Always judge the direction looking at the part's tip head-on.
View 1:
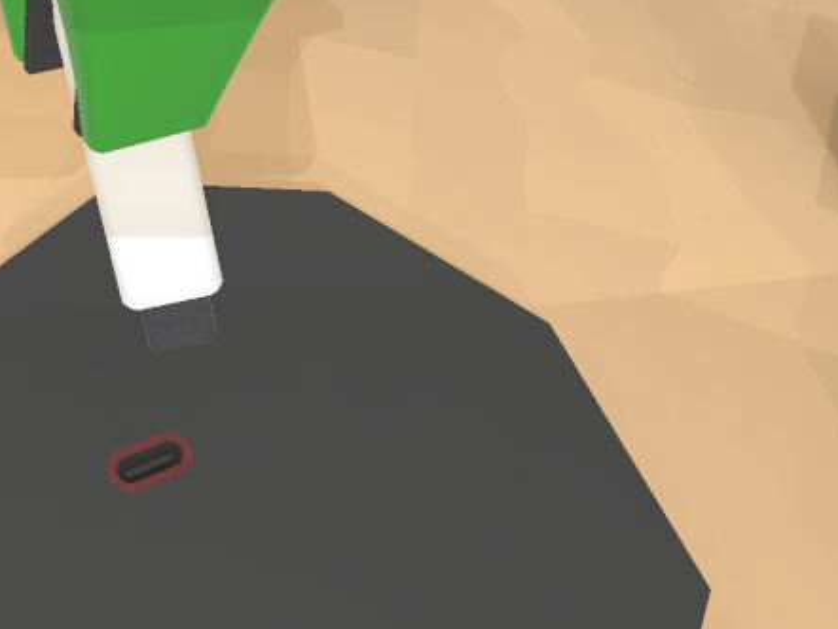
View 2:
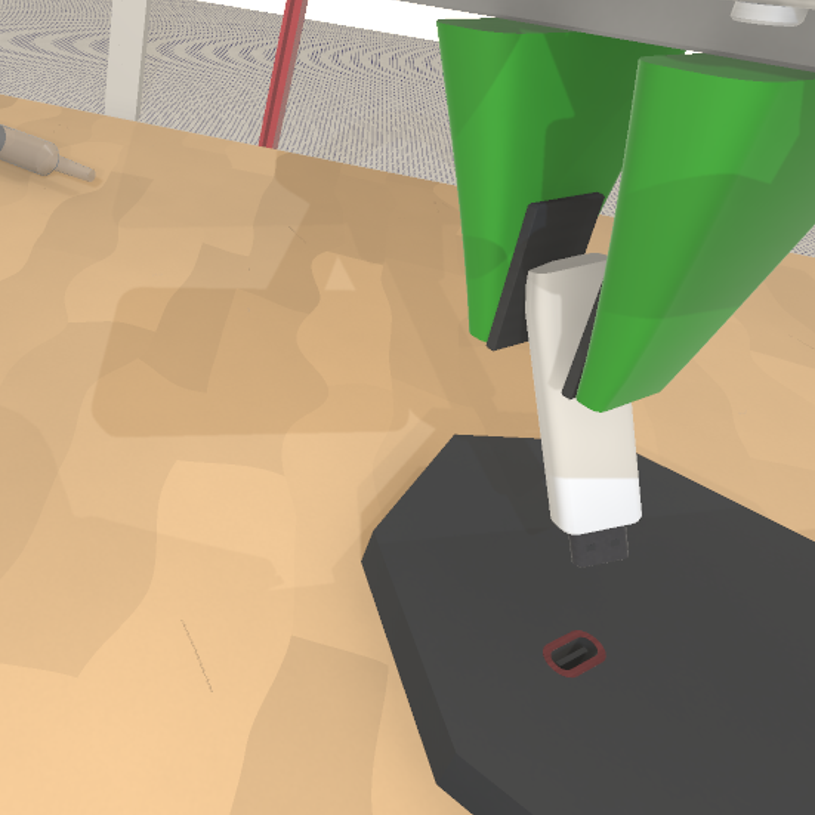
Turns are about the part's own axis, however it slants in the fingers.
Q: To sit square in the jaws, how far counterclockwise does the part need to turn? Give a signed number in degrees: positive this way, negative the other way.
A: -23
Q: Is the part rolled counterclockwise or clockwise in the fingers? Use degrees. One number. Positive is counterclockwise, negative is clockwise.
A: 23
